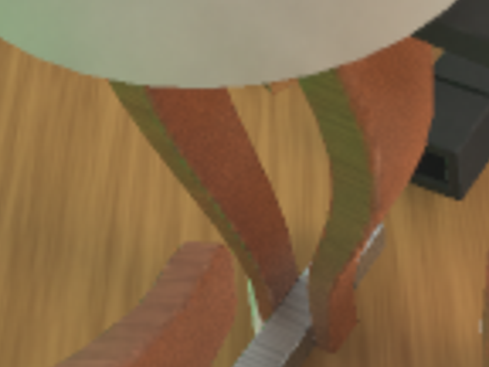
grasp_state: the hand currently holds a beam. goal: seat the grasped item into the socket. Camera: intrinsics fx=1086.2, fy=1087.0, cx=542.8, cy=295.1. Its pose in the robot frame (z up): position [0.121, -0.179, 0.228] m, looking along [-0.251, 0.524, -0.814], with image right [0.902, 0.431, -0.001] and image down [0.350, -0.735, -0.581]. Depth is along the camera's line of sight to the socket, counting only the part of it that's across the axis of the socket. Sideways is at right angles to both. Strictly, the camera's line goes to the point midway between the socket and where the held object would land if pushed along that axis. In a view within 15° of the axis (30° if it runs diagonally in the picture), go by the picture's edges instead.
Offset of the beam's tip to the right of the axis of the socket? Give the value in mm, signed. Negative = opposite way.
-3.0
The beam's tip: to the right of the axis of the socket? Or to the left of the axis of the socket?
left
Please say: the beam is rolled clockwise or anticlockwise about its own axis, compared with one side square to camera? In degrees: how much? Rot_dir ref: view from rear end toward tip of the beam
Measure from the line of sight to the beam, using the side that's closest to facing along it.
Hard to tell from this view: probably between 10° anticlockwise and 47° anticlockwise. I'd look again from closer, or from another side.
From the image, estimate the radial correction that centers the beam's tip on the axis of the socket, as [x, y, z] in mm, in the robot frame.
[3.6, 0.0, 0.4]
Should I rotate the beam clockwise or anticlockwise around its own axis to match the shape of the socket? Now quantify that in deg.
Can't tell exactly from this view: probably between 7° clockwise and 31° anticlockwise. I'd look again from closer, or from another side.
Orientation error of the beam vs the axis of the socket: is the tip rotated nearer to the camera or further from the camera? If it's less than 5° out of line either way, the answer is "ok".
ok
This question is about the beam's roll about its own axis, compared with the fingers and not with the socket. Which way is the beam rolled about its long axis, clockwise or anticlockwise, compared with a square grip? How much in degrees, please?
Unclear from this view: probably between 14° clockwise and 24° anticlockwise. I'd look again from closer, or from another side.
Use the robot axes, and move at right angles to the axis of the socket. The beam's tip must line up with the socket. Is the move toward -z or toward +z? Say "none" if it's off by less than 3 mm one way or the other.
none
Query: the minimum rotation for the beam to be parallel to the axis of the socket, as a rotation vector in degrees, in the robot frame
[0, 0, 0]
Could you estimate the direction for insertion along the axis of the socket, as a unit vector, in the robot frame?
[0.00, 1.00, 0.00]
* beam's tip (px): [367, 228]
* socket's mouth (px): [427, 167]
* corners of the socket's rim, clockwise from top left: [407, 147], [443, 159], [446, 186], [411, 174]
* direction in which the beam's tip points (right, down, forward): [0.43, -0.74, 0.52]
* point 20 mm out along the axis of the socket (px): [388, 219]
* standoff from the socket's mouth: 24.4 mm
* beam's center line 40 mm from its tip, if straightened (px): [279, 348]
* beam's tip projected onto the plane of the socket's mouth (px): [415, 163]
